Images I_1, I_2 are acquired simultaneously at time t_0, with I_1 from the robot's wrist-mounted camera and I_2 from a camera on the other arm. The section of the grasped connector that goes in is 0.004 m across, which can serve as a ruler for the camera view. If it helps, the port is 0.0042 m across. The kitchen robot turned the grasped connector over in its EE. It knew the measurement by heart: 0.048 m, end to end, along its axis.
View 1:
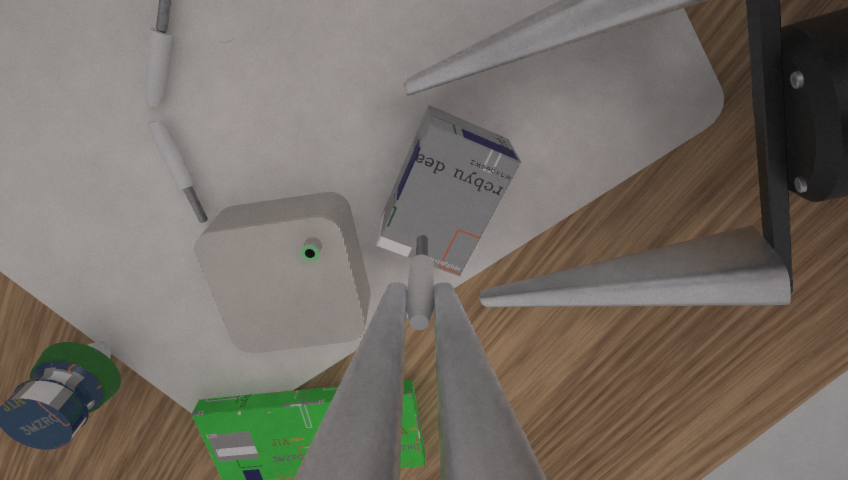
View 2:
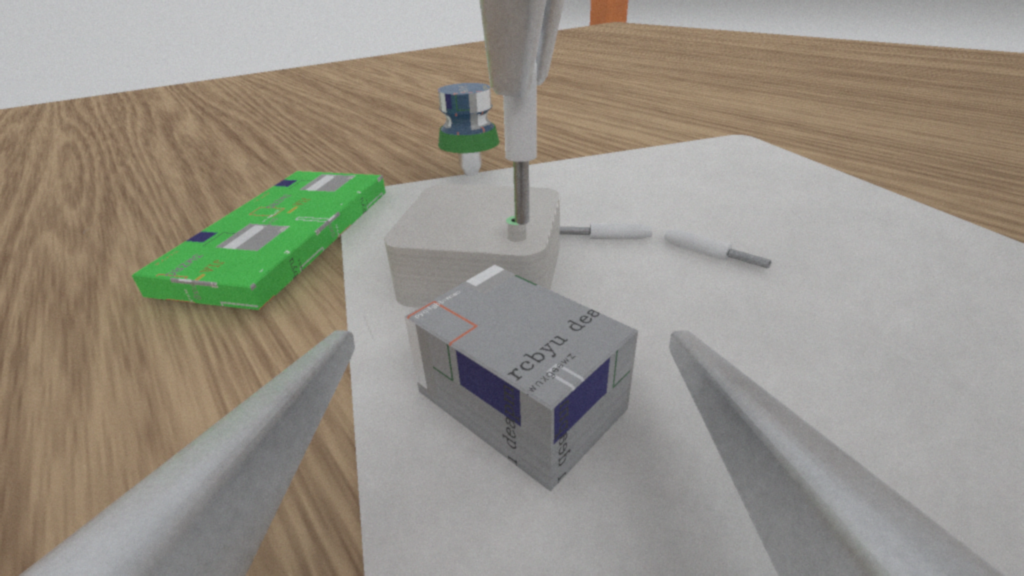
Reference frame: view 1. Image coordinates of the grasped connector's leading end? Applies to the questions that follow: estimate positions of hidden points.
(422, 239)
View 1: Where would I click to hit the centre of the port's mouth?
(309, 253)
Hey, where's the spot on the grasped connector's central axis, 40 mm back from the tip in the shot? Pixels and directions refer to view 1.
(419, 305)
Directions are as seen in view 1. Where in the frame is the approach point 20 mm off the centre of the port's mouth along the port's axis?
(299, 279)
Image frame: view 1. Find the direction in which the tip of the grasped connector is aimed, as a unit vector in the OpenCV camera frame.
[0.02, -0.46, 0.89]
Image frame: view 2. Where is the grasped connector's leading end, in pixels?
(522, 222)
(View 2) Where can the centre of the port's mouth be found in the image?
(516, 220)
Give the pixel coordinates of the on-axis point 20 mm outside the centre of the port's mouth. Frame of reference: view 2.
(514, 169)
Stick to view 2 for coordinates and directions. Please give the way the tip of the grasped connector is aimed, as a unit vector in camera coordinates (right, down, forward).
[0.03, 0.84, 0.54]
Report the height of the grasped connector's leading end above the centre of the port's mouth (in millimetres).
23.0 mm
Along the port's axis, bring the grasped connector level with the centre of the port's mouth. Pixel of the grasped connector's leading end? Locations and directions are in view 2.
(524, 293)
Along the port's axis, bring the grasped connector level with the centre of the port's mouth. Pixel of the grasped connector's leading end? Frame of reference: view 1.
(422, 212)
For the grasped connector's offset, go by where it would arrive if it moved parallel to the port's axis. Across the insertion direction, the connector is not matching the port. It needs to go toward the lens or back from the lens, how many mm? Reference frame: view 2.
Back from the lens, 49.2 mm.
